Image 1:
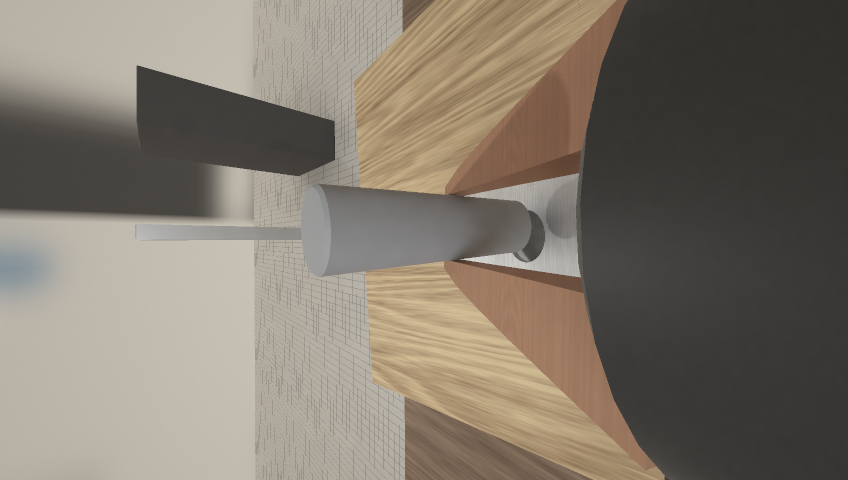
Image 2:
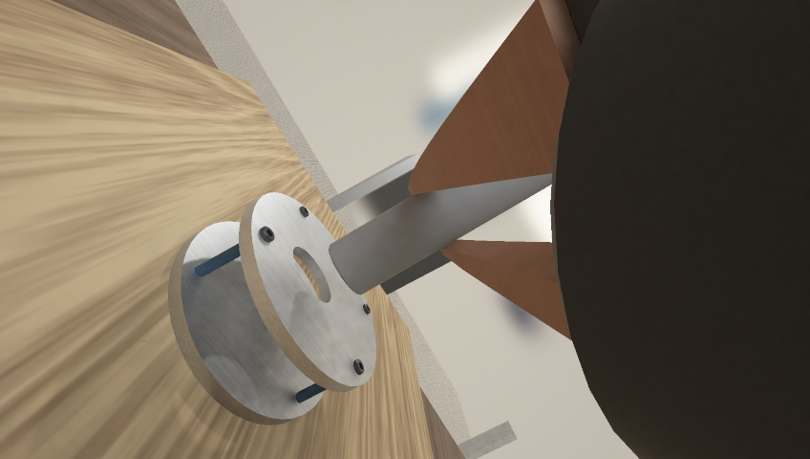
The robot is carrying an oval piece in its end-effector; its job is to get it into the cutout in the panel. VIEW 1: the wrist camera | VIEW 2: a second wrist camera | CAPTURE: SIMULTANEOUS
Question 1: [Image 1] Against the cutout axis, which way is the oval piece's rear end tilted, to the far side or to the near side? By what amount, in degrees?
far side, 1°
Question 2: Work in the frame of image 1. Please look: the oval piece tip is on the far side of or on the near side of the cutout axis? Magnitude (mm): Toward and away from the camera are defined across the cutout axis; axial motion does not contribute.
near side, 1.1 mm
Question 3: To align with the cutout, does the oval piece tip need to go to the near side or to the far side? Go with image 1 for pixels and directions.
far side
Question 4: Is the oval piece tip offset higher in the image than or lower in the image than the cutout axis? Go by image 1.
higher
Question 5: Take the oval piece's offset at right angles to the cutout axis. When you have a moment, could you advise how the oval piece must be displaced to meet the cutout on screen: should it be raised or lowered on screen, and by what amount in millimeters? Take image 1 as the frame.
Lowered, 5.5 mm
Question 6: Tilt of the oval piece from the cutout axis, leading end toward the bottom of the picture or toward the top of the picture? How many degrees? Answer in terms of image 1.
up, 2°
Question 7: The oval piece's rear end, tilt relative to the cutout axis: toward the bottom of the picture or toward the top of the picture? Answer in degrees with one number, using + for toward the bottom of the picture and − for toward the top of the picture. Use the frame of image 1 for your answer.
+2
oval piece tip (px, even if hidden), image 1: (514, 226)
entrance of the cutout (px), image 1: (525, 236)
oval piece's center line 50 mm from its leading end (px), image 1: (456, 227)
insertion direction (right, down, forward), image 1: [0.74, 0.00, 0.68]
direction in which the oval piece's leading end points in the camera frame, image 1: [0.75, -0.04, 0.67]
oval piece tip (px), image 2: (344, 270)
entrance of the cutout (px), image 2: (312, 274)
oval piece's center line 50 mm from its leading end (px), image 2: (432, 219)
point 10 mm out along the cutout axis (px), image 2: (330, 265)
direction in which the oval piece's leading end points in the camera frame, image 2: [-0.86, 0.51, 0.05]
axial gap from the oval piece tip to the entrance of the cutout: 15.1 mm
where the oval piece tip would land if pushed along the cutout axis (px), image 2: (318, 284)
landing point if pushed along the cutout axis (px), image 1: (527, 227)
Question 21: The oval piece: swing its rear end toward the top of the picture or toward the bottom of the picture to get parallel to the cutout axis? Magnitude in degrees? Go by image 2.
down, 2°
